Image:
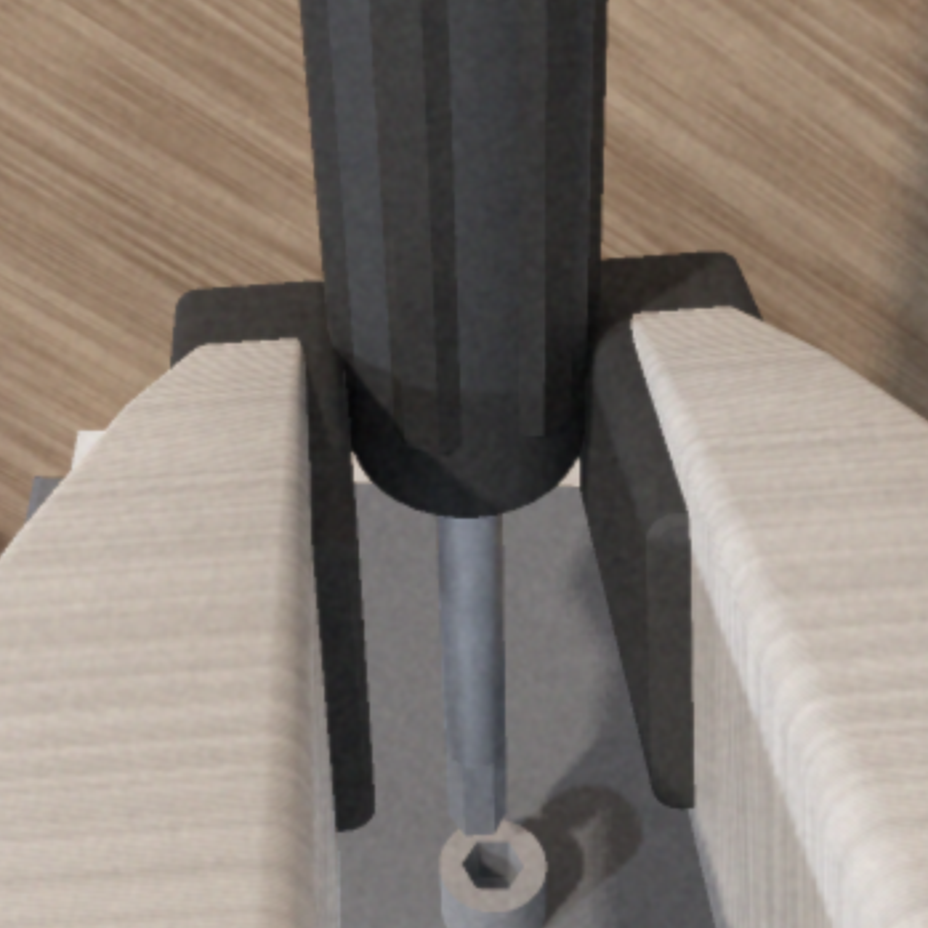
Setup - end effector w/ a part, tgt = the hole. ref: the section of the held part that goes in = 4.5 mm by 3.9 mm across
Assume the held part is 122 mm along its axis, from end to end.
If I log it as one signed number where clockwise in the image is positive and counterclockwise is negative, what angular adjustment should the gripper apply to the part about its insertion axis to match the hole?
7°
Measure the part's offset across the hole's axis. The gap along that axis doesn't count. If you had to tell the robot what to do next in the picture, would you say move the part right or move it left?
I'd say move it right.
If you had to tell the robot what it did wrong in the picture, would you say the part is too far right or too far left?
I'd say it's too far left.
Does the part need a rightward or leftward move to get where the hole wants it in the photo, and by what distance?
Rightward, 1.1 mm
